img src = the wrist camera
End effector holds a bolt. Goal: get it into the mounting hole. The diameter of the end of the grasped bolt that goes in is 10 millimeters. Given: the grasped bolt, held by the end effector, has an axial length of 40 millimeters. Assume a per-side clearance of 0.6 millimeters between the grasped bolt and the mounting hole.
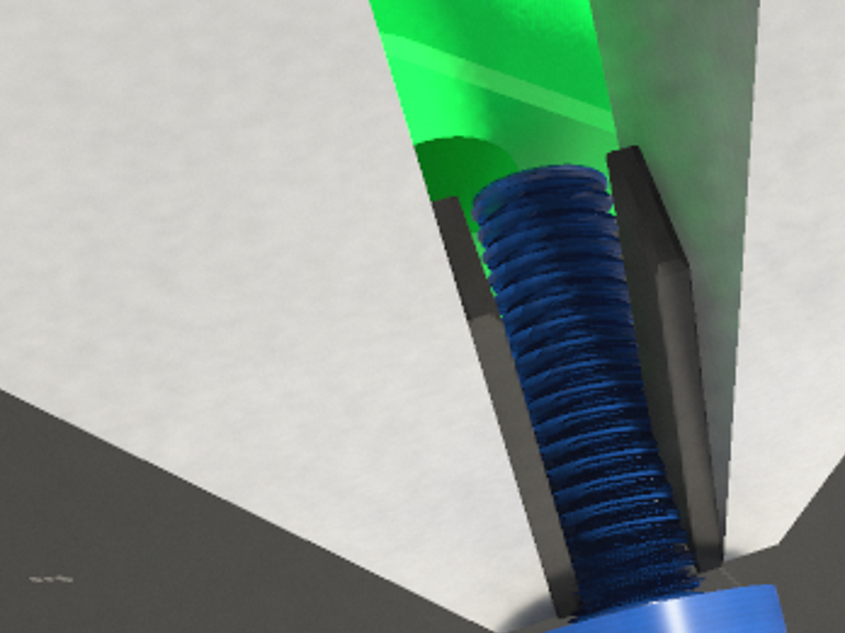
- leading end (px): (539, 190)
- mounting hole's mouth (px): (441, 192)
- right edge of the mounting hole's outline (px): (517, 168)
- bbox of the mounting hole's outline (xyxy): [362, 136, 519, 244]
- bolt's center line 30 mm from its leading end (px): (638, 608)
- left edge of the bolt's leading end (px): (470, 204)
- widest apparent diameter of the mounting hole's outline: 160 px
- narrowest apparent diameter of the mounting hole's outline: 103 px
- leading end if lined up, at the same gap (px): (456, 234)
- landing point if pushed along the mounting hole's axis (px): (523, 148)
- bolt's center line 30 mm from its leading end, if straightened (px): (676, 558)
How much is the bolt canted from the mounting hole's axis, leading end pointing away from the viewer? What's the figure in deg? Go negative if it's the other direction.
-18.6
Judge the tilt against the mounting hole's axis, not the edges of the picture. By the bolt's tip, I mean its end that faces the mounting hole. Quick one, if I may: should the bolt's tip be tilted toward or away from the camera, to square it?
Away
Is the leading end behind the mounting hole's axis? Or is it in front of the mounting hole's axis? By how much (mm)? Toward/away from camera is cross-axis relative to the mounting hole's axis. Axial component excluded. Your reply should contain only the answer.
in front, 2 mm
